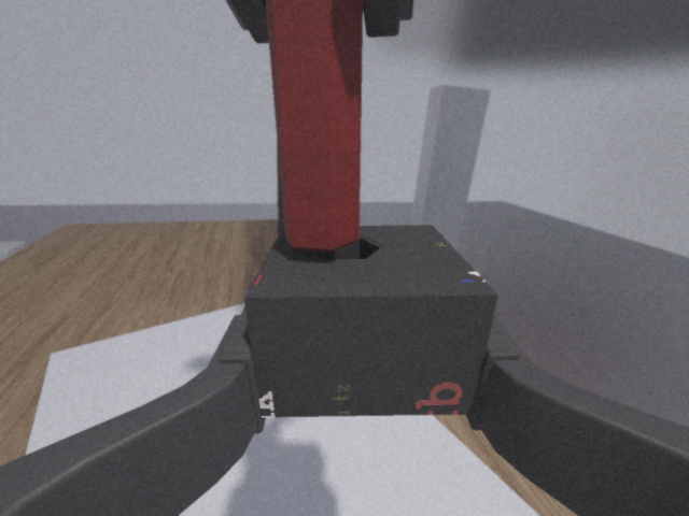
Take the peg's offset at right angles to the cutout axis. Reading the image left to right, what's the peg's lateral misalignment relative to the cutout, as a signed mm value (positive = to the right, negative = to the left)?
-5 mm
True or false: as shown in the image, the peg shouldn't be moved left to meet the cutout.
True
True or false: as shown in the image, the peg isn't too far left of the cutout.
False
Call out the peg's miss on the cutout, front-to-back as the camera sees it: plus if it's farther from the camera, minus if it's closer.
-4 mm
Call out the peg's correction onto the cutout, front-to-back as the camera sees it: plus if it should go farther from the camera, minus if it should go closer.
+4 mm
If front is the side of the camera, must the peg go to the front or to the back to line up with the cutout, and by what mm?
To the back, 4 mm.
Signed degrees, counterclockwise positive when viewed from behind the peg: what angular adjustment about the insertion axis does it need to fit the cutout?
+12
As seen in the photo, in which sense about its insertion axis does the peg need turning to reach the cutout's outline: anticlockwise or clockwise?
anticlockwise
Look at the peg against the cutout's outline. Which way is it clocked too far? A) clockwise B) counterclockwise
A
